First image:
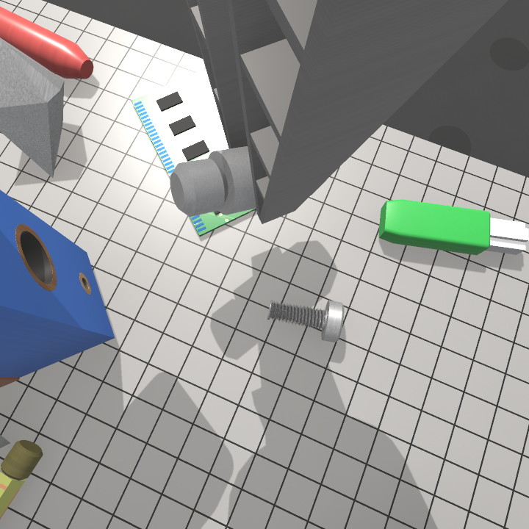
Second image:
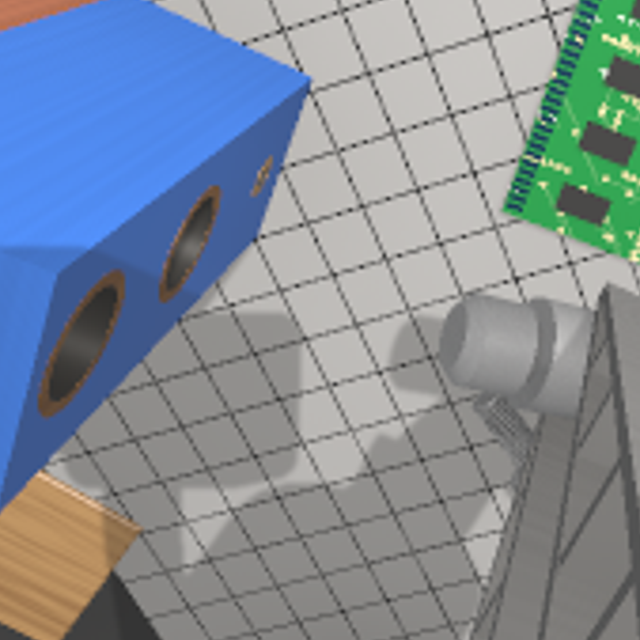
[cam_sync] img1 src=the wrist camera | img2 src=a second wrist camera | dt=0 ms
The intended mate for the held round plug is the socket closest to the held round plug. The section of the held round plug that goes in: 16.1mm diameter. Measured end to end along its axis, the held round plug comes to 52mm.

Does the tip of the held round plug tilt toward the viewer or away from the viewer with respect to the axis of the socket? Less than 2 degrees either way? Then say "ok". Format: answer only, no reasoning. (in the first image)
Toward

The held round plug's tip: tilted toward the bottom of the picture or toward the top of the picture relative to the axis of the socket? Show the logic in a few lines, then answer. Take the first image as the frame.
Tip at [177, 191]
20 mm back along its center line: [236, 180]
If it were straight, that would be at [239, 167]
The difference has a component of 10.9 px toward the bottom of the picture
At about 3.31 px/mm, that's 10.9 / 3.31 = 3.3 mm
Its rear end leans asin(3.3 / 20) = 9° that way, so its tip points toward the top of the picture
So: Up
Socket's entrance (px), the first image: [37, 257]
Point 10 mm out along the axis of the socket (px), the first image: [71, 244]
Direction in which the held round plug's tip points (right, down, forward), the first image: [-0.85, 0.25, -0.46]
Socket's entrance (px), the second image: [190, 243]
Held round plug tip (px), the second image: [452, 336]
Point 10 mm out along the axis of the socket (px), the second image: [251, 269]
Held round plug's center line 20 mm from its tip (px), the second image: [557, 359]
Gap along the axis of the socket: 43.4 mm
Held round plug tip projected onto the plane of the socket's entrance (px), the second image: [195, 226]
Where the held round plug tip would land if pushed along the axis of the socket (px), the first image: [33, 246]

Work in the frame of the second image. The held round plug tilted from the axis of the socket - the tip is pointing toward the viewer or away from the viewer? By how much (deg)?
Toward, 19 degrees

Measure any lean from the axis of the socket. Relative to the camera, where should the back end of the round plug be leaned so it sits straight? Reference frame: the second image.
Toward the camera
